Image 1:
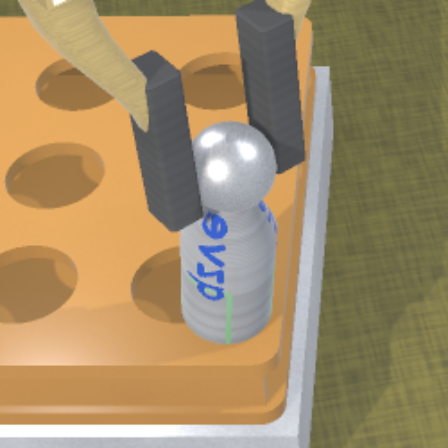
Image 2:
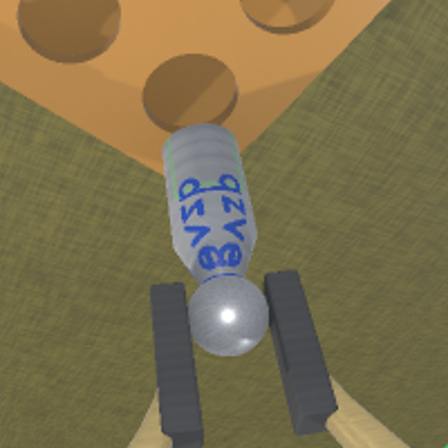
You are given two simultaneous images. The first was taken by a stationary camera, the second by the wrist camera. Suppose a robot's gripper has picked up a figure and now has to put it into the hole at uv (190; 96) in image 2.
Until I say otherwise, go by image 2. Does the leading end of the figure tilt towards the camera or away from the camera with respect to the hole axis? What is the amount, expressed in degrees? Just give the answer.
Towards, 11°
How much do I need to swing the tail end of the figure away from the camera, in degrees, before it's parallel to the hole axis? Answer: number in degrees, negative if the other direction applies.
-11
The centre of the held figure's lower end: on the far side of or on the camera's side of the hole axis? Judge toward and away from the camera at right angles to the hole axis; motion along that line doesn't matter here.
Far side
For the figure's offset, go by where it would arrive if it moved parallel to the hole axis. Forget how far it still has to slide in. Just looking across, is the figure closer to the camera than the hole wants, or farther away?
farther away
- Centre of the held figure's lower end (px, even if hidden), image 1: (226, 307)
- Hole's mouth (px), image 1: (184, 283)
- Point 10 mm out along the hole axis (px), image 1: (178, 248)
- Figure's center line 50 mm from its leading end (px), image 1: (231, 145)
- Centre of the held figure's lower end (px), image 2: (199, 148)
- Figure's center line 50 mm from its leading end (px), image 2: (232, 342)
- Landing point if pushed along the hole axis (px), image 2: (198, 142)
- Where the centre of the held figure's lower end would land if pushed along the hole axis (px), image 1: (228, 315)
